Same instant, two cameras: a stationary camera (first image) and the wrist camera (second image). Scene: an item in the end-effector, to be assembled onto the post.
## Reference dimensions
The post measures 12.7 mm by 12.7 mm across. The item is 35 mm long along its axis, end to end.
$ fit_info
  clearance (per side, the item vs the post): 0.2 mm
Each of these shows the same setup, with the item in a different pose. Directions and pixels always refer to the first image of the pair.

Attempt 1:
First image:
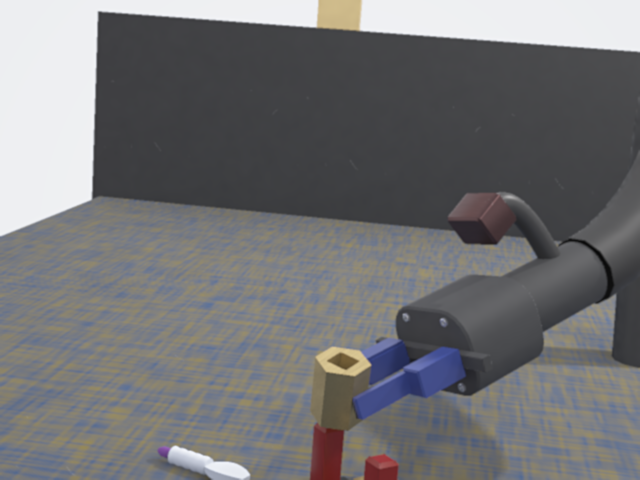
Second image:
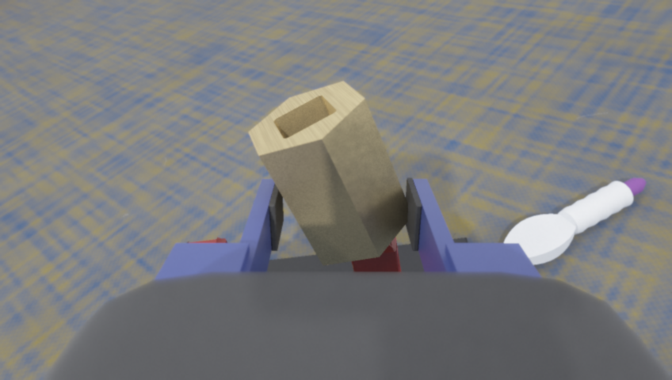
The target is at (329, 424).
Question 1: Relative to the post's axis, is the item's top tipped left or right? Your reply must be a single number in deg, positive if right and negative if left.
1
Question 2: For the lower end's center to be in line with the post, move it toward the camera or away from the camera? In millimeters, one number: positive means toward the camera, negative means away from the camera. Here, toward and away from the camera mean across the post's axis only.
-0.6
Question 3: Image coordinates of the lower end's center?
(337, 415)
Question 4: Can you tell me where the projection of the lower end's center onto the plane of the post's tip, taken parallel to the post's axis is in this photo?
(336, 425)
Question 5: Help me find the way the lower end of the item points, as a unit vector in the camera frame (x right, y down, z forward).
[-0.09, 0.90, 0.42]
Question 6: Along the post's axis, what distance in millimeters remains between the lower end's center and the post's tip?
5.6 mm

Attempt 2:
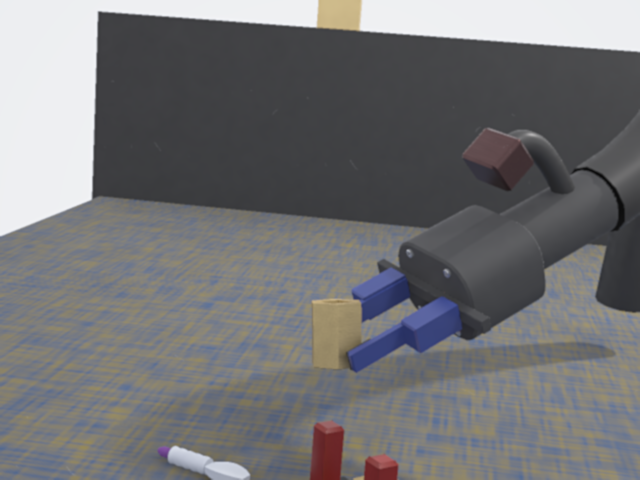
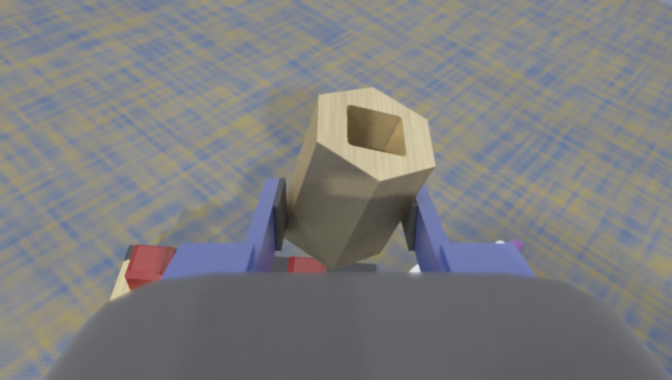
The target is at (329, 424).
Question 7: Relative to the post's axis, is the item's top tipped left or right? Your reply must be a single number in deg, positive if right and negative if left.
-5
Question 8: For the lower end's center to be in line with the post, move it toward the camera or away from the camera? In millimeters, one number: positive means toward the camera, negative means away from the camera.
6.7
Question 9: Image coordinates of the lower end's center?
(336, 365)
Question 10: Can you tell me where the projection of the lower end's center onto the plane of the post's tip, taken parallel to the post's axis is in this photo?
(332, 420)
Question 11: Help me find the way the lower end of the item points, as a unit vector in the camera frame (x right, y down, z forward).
[0.01, 1.00, 0.05]
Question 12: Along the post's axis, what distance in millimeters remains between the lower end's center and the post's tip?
31.7 mm

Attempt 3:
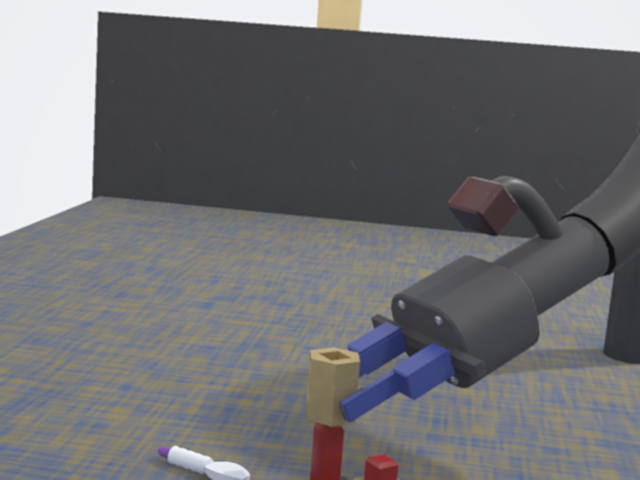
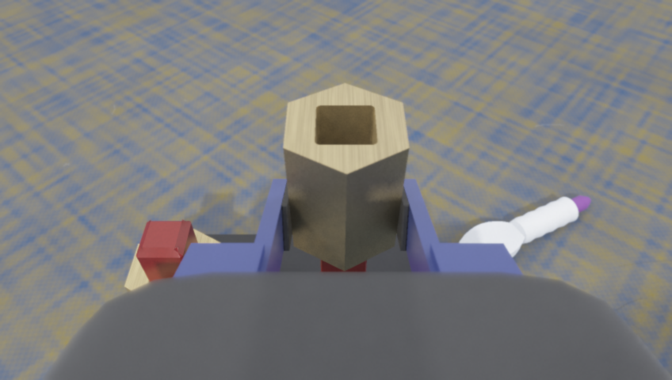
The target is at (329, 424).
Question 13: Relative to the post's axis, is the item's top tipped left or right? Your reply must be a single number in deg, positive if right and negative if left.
0
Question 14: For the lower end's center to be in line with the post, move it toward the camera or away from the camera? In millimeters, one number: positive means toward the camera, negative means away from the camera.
0.0
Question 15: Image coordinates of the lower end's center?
(330, 416)
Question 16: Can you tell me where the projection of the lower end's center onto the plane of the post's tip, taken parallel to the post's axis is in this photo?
(329, 424)
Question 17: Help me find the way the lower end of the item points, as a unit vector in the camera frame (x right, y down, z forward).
[-0.07, 0.98, 0.19]
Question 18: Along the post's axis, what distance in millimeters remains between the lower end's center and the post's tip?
4.4 mm

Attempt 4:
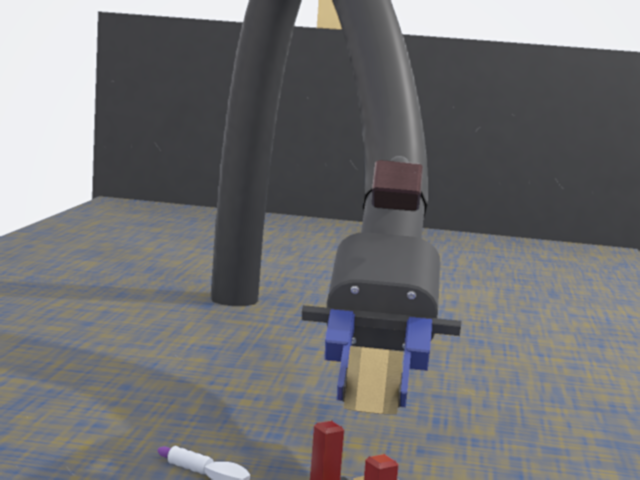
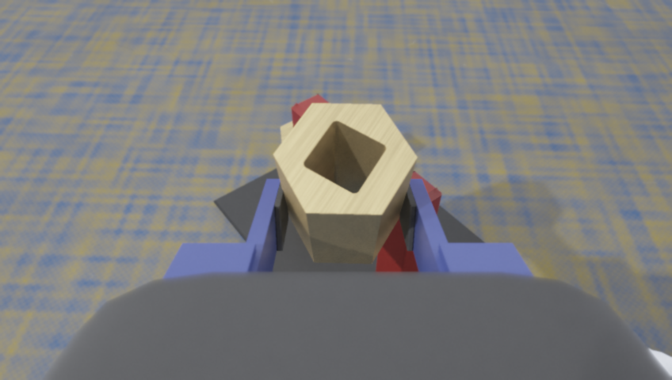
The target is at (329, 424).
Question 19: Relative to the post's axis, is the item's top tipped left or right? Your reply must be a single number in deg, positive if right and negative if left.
1
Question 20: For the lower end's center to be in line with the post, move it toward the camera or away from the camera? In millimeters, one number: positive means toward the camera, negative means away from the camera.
14.2
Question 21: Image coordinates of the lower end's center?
(370, 411)
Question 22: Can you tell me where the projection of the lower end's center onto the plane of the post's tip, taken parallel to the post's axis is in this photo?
(369, 418)
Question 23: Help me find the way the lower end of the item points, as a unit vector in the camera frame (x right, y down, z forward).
[-0.11, 0.99, -0.11]
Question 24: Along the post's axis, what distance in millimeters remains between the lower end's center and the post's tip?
4.1 mm

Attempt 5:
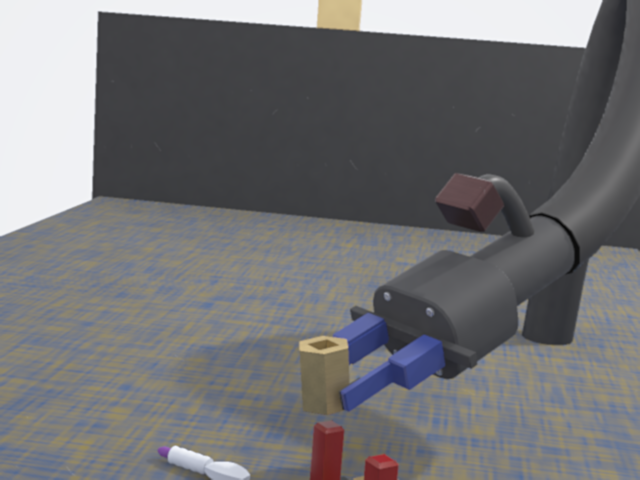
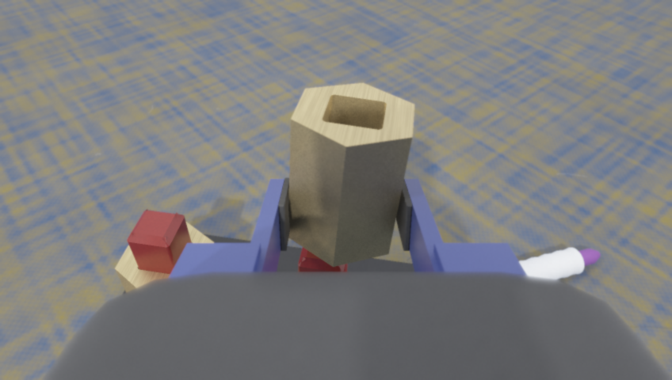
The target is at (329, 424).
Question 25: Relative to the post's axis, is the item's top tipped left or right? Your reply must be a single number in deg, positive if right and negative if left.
-7
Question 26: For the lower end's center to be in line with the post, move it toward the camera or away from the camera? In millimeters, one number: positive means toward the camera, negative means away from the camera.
3.9
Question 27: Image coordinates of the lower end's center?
(326, 404)
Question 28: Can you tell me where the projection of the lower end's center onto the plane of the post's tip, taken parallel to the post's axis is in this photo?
(325, 421)
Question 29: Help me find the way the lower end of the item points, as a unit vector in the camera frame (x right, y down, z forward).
[0.05, 0.97, 0.23]
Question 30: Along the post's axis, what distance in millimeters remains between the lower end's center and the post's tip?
9.5 mm
